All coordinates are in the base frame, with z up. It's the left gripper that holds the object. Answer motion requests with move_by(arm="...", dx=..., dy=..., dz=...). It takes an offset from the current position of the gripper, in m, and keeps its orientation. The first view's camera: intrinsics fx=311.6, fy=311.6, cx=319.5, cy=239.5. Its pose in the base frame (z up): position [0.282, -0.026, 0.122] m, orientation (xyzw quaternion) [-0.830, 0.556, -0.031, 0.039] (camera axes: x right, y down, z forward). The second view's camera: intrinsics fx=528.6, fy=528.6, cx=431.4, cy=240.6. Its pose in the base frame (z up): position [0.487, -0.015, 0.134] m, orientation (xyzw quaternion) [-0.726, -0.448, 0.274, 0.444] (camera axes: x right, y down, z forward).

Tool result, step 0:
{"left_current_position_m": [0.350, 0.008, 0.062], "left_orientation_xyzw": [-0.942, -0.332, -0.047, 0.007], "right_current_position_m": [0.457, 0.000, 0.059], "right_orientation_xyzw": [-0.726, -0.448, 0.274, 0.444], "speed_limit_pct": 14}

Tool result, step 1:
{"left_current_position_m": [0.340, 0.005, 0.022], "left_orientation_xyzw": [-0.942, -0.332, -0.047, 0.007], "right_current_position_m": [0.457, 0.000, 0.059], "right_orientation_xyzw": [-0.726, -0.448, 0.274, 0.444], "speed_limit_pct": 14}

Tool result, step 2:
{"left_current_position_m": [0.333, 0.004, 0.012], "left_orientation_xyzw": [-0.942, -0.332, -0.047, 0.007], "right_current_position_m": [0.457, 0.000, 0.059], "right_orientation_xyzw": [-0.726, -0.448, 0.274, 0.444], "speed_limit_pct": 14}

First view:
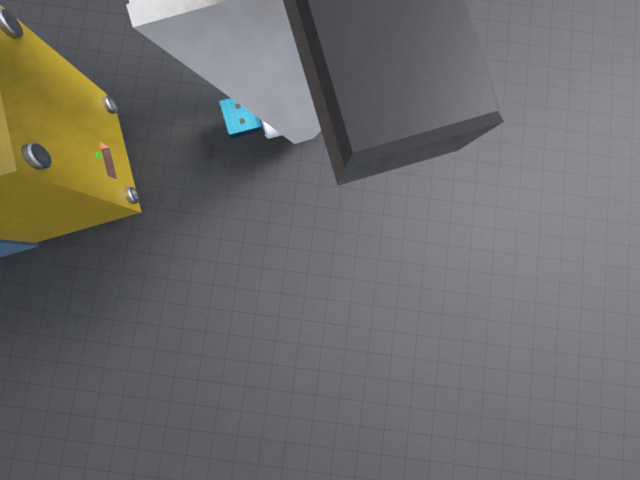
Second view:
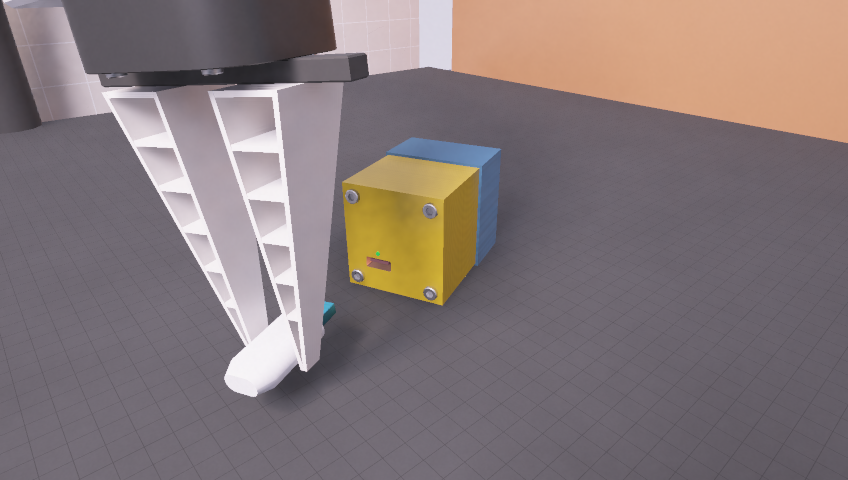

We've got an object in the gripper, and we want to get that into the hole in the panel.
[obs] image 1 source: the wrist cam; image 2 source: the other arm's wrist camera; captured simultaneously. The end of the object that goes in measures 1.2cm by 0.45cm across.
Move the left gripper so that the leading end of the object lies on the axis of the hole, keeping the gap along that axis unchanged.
move_by(arm="left", dx=0.000, dy=0.000, dz=-0.005)
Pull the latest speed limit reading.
14%
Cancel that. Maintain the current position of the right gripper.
move_by(arm="right", dx=0.000, dy=0.000, dz=0.000)
